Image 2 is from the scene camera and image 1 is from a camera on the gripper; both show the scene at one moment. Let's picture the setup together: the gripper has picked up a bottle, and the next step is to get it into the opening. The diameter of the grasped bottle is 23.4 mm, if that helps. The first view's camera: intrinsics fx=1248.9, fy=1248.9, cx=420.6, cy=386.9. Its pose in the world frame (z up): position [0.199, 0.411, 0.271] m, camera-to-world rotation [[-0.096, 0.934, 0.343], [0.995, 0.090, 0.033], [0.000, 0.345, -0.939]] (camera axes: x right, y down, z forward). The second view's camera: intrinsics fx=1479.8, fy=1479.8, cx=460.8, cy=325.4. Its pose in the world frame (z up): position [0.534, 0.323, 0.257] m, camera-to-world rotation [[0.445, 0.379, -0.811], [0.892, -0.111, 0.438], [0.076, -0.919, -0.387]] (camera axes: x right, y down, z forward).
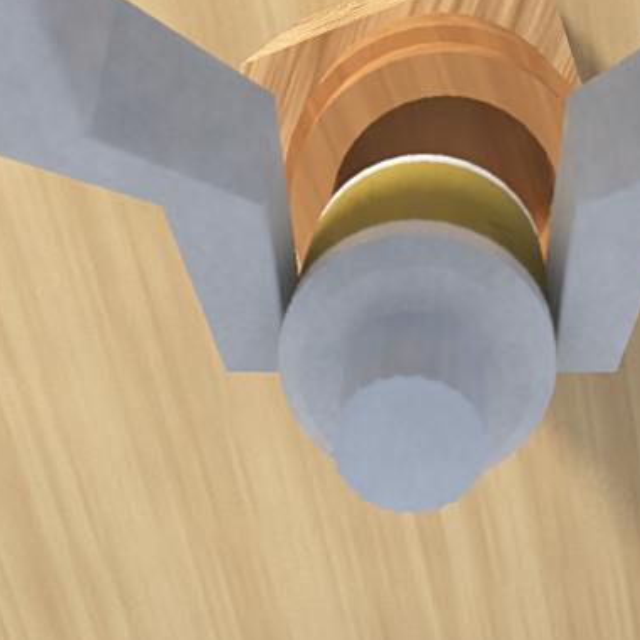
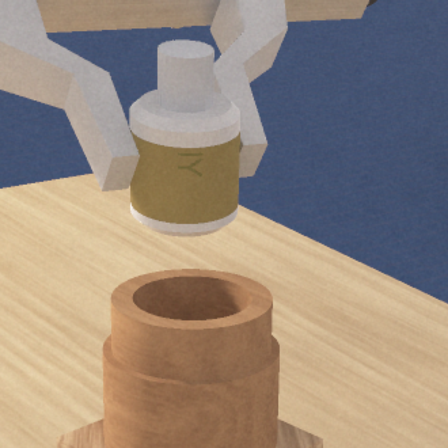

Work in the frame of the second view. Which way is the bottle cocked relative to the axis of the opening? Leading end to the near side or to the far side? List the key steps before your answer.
If it were straight, the bottle would be seen about 71° from end-on
It's seen about 65° from end-on
Its rear end leans 71 - 65 = 6° to the near side, so its leading end points to the far side
Answer: far side
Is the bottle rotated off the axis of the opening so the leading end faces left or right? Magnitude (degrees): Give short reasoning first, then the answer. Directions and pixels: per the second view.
Leading end at (184, 217)
30 mm back along its center line: (185, 89)
If it were straight, that would be at (185, 85)
The difference has a component of 0.6 px right
At about 4.76 px/mm, that's 0.6 / 4.76 = 0.1 mm
Its rear end leans asin(0.1 / 30) = 0° that way
Answer: 0 degrees
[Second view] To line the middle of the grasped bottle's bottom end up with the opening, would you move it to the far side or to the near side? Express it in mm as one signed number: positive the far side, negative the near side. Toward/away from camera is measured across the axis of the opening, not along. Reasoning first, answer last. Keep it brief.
The second view: leading end at (184, 217), opening at (192, 297)
The first view: leading end at (426, 262), opening at (446, 212)
Let g be the gap along the axis, d the offset away from the second view's camera, and s the offset to the right in the second view
s ≈ -1.9 mm
In the second view it looks 17.8 mm out along the axis: 0.93 g + 0.38 d = 17.8
In the first view it looks 4.8 mm out along the axis: 0.21 g - 0.86 d + 0.46 s = 4.8
Solving: g = 19.9 mm, d = -1.7 mm
Answer: 1.7
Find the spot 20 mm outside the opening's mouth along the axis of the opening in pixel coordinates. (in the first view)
(449, 254)
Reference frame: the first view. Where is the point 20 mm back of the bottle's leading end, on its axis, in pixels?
(418, 341)
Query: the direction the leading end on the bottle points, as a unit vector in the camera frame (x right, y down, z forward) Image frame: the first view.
[0.04, -0.44, 0.90]
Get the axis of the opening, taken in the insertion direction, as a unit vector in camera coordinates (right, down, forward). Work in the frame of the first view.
[0.00, -0.35, 0.94]
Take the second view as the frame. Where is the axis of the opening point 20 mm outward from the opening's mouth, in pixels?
(193, 214)
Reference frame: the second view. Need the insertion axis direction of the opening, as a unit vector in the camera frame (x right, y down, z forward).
[-0.08, 0.92, 0.39]
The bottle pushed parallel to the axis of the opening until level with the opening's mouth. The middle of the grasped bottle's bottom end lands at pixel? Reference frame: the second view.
(184, 300)
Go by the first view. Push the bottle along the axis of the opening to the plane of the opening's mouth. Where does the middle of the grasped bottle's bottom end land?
(425, 219)
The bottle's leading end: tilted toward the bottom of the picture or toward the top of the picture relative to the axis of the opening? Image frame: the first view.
up
